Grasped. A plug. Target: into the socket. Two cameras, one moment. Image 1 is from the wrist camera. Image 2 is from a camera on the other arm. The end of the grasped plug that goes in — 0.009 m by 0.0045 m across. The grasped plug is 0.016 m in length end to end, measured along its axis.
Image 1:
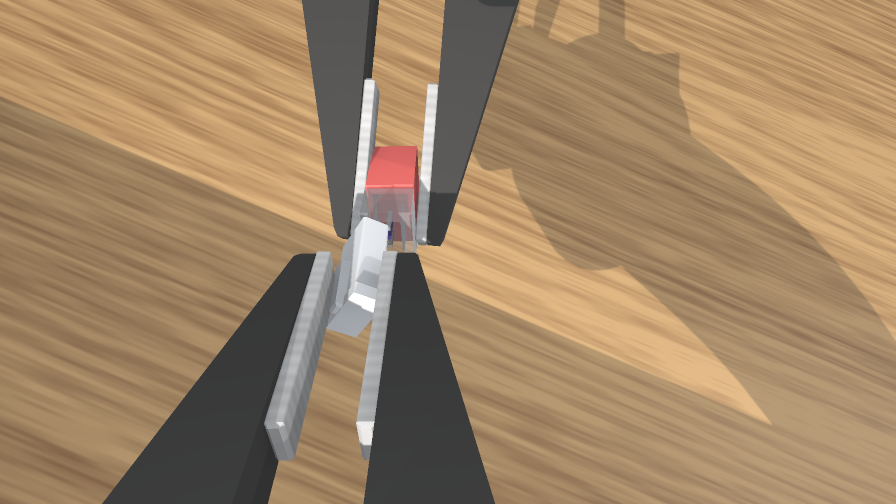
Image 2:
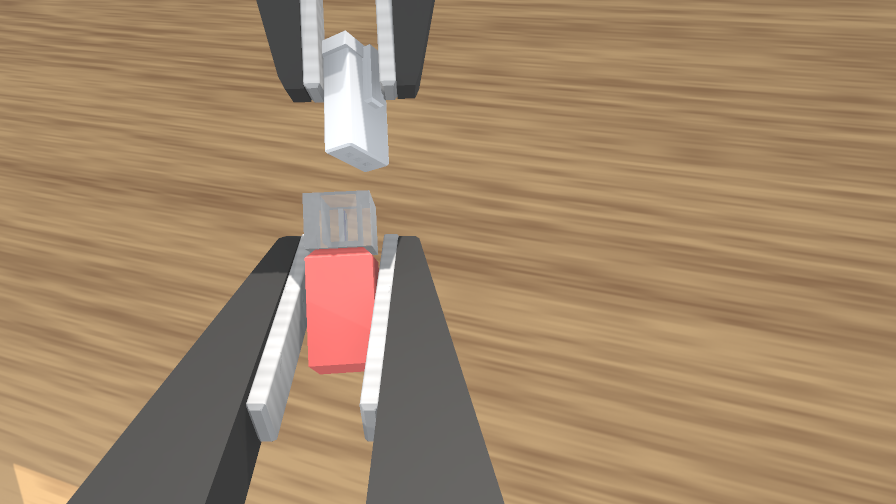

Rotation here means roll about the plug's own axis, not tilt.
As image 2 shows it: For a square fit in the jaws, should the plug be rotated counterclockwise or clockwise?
Clockwise

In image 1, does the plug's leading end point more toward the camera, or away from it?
Away
